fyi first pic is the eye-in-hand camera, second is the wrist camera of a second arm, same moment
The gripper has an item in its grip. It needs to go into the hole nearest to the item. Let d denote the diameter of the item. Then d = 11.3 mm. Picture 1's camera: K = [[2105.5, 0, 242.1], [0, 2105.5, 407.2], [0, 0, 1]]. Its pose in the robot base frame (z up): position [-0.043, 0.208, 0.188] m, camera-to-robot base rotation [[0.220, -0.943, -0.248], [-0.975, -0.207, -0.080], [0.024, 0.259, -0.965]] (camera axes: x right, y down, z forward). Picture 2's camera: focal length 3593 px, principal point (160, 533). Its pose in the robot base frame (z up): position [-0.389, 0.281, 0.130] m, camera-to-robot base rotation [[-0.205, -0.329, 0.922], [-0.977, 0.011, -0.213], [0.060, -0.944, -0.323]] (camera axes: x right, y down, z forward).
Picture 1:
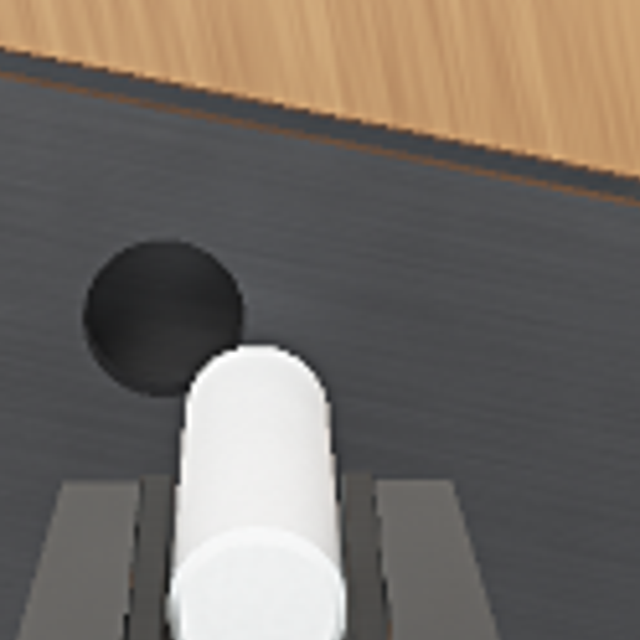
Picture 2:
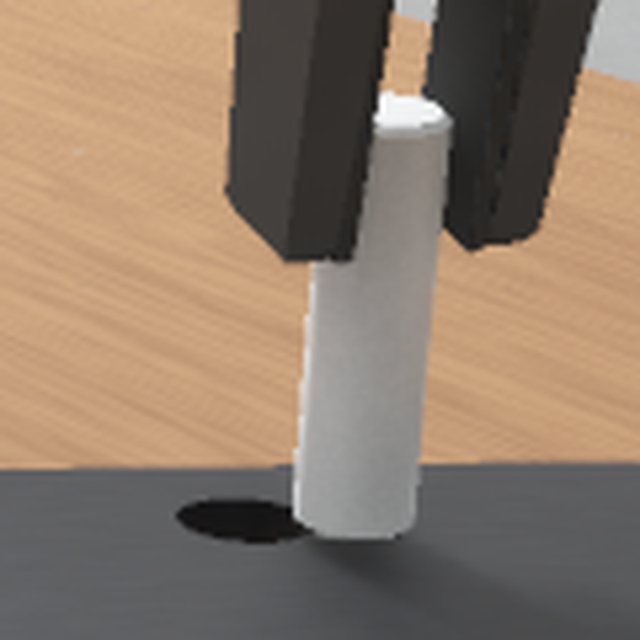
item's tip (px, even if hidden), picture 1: (256, 411)
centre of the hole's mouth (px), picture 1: (164, 319)
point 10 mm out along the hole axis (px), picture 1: (162, 348)
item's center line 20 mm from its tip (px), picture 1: (257, 501)
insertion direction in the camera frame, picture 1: [-0.02, -0.26, 0.97]
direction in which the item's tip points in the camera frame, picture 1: [0.01, -0.32, 0.95]
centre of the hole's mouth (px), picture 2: (245, 520)
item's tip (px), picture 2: (352, 521)
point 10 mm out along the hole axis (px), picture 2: (252, 418)
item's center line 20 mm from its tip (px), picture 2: (370, 318)
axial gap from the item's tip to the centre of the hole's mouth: 1.7 mm
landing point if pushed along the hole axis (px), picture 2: (351, 538)
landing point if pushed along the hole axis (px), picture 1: (256, 406)
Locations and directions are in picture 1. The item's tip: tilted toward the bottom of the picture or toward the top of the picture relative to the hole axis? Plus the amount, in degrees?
4° up
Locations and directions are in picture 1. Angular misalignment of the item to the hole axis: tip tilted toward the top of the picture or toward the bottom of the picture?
up
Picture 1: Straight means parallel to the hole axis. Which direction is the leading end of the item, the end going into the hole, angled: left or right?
right
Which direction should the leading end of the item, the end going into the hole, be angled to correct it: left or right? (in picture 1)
left
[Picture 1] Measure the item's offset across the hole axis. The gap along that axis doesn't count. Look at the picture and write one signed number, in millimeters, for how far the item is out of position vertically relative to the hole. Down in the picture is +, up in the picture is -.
+7.3 mm
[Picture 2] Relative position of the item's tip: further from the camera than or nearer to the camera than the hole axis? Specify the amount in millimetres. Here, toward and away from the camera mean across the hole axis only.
2.9 mm nearer
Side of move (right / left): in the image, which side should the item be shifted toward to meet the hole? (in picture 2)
Left
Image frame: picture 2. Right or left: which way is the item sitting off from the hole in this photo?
right
